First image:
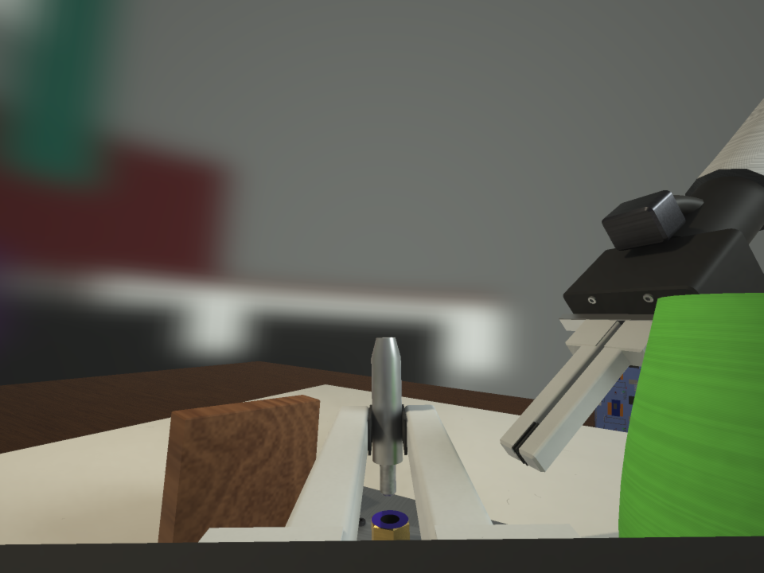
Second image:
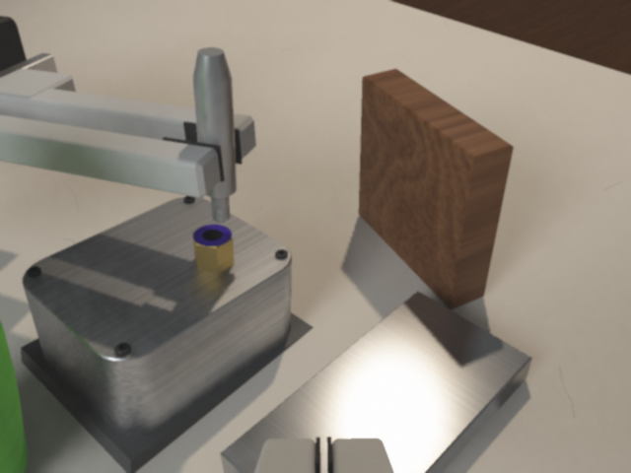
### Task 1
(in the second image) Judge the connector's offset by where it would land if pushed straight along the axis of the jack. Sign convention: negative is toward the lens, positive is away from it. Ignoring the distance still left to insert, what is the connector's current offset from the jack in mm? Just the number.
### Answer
-1.2
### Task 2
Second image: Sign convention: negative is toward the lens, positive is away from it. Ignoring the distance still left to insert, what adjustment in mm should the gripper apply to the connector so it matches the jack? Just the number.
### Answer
1.2
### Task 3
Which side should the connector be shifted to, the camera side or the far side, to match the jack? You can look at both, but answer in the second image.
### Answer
The far side, 1.2 mm.
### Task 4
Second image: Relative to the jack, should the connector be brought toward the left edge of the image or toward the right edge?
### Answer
It should be brought toward the left edge.
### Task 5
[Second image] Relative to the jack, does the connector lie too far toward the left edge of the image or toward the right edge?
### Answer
It lies too far toward the right edge.
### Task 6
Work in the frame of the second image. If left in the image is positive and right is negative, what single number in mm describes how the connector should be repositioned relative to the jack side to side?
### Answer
+3.0 mm
